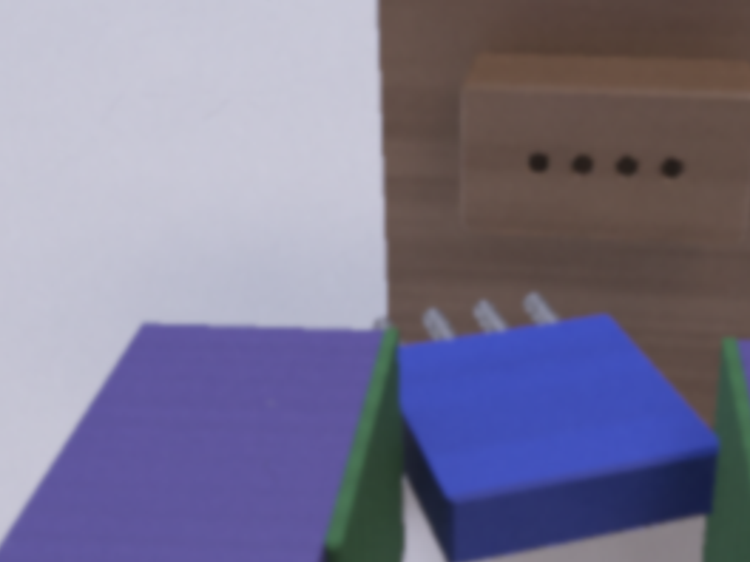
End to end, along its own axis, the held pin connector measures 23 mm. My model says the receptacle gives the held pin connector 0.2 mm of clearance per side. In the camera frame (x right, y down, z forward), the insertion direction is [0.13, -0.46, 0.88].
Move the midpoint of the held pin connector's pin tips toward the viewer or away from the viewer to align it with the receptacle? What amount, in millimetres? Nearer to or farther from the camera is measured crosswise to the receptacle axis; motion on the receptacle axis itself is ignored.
3.7 mm toward
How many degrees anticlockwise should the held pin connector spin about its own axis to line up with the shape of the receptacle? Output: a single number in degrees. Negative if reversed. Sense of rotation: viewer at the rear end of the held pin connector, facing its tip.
-0.3
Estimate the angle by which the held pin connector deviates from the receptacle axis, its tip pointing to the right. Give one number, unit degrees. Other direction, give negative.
-24.1
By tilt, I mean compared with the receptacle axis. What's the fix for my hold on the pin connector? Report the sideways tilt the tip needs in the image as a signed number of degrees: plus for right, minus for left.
24.1°
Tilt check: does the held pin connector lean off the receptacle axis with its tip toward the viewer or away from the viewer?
away
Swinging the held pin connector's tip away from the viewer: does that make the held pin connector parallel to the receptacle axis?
no
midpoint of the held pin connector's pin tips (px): [458, 314]
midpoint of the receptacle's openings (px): [604, 166]
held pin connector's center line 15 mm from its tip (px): [537, 431]
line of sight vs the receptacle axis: 20.9°
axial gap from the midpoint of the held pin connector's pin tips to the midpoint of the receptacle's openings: 21.5 mm
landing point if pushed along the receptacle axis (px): [491, 191]
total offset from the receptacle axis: 9.3 mm
